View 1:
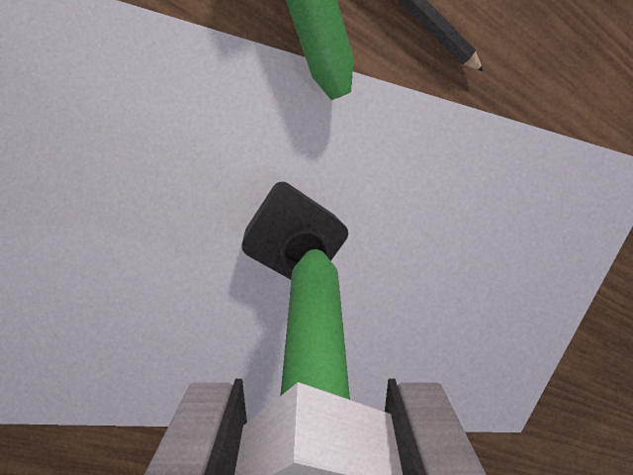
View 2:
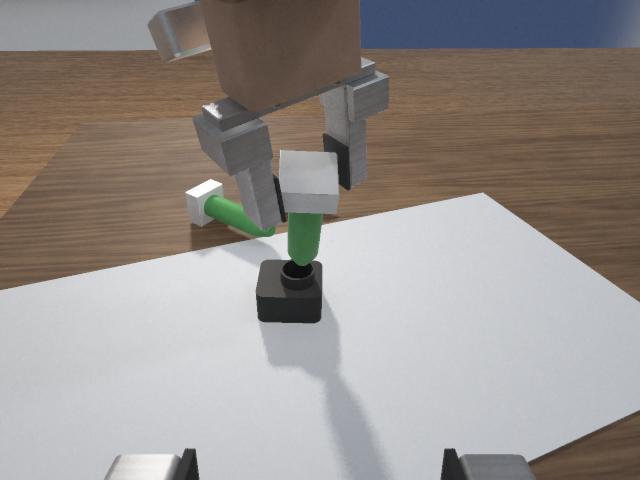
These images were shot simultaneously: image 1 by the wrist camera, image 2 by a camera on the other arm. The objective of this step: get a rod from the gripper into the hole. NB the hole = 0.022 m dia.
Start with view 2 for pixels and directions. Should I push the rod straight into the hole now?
Not yet. Tilt the rod's rear end 2.2° left and 20.1° to the far side, pivoting on its leading end. Move the rod 3.2 mm left and 2.1 mm to the near side. Then push it straight in.
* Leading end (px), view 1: x=315, y=257
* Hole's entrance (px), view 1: x=305, y=253
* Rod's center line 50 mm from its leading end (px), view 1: x=315, y=347
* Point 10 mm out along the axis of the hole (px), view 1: x=308, y=260
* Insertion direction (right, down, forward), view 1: [-0.16, -0.31, 0.94]
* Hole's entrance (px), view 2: x=297, y=268
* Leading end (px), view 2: x=302, y=259
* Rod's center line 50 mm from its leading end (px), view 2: x=305, y=217
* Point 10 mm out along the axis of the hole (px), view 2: x=297, y=257
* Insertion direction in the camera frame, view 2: [-0.02, 0.82, 0.58]
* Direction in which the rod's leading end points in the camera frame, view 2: [-0.07, 0.57, 0.82]
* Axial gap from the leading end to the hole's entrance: 6.8 mm
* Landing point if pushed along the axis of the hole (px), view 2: x=302, y=266
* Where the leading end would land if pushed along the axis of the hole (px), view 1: x=313, y=253

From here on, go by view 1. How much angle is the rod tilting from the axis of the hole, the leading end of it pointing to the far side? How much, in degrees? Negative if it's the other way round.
-14.4

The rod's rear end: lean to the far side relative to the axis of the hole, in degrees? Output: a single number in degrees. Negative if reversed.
+14.4
